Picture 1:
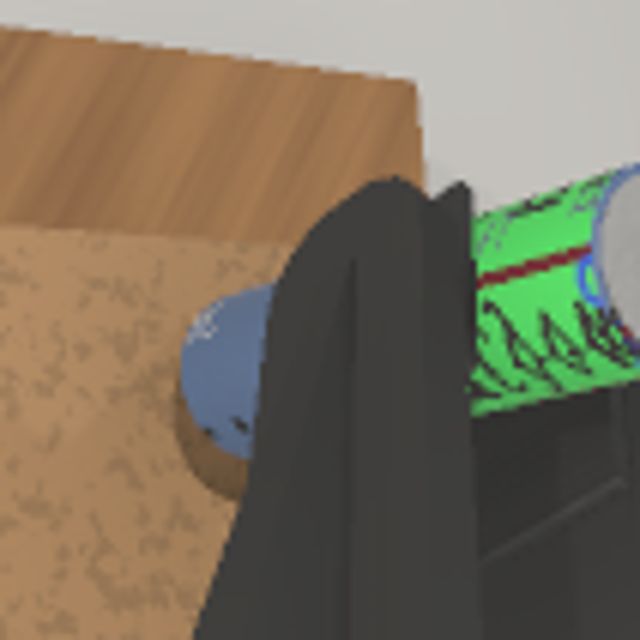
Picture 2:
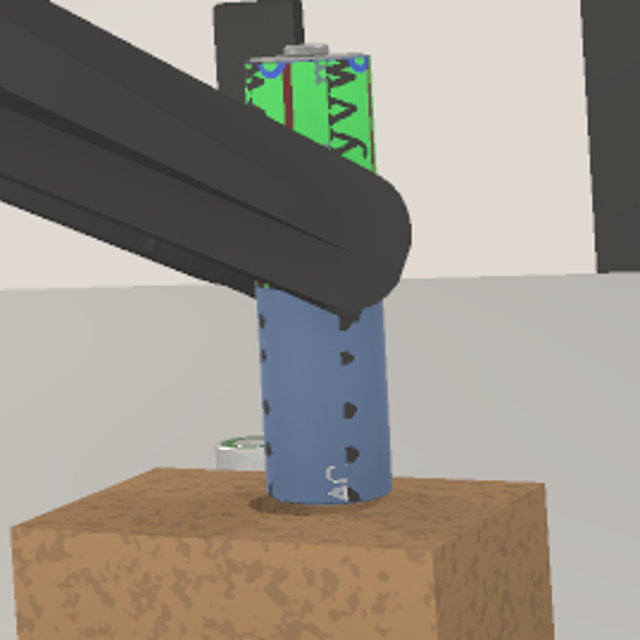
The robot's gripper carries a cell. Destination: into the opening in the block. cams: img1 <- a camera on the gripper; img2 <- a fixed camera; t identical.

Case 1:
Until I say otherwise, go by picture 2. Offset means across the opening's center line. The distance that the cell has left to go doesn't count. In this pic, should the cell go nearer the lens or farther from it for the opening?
Nearer
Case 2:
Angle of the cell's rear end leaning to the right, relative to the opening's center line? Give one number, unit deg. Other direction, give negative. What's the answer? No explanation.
+1
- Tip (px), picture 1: (247,376)
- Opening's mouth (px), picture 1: (246,418)
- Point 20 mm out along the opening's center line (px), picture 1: (387,381)
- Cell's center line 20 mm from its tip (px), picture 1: (392,338)
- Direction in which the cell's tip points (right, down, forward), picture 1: [-0.63, 0.21, 0.75]
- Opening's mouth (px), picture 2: (314,501)
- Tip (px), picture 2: (329,493)
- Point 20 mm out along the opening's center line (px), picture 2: (303,325)
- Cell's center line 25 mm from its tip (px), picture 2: (318,275)
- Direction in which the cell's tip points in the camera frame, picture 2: [0.06, 1.00, 0.04]
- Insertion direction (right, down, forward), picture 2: [0.07, 1.00, 0.02]
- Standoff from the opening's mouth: 0.3 mm
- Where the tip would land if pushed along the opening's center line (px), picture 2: (329,495)
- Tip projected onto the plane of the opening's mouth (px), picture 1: (245,377)
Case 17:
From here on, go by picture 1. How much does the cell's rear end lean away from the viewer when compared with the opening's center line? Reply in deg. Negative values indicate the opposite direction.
+1
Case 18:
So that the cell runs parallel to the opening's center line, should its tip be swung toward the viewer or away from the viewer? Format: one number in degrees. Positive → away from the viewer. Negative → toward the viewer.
+1
